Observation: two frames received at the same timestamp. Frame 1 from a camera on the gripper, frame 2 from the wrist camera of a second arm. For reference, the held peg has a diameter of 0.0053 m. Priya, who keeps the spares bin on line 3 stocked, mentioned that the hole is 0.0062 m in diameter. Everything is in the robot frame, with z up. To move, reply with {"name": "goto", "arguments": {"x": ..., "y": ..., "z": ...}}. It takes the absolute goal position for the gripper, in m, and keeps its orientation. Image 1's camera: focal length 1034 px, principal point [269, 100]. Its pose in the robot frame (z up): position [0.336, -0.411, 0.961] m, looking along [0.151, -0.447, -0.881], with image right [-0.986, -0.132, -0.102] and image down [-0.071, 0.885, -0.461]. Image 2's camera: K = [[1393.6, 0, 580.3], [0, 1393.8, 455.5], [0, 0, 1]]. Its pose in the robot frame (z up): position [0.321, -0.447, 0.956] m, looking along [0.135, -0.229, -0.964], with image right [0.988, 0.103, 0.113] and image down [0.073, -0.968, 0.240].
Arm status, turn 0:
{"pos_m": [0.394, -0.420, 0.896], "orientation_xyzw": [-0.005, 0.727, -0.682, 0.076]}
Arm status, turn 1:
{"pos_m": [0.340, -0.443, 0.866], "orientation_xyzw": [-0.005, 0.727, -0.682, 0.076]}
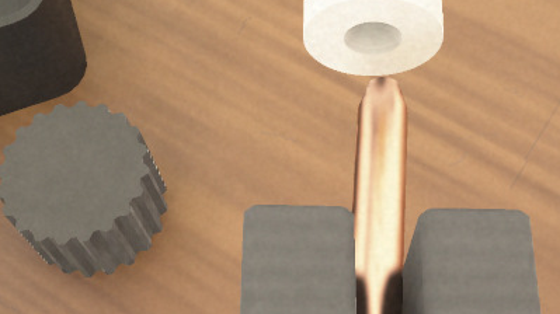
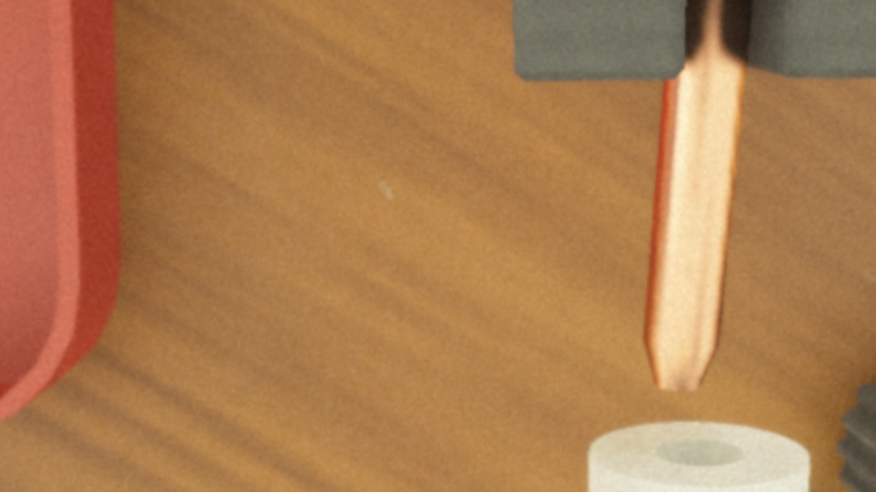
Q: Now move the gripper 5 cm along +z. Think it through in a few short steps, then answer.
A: Now at [0.340, -0.443, 0.866]
Move by [0.000, 0.000, 0.050]
x: 0.340 + 0.000 = 0.340
y: -0.443 + 0.000 = -0.443
z: 0.866 + 0.050 = 0.916
So: {"name": "goto", "arguments": {"x": 0.340, "y": -0.443, "z": 0.916}}

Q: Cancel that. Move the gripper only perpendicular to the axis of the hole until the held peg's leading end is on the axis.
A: {"name": "goto", "arguments": {"x": 0.341, "y": -0.443, "z": 0.869}}

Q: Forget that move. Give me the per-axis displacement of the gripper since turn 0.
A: [-0.054, -0.023, -0.030]
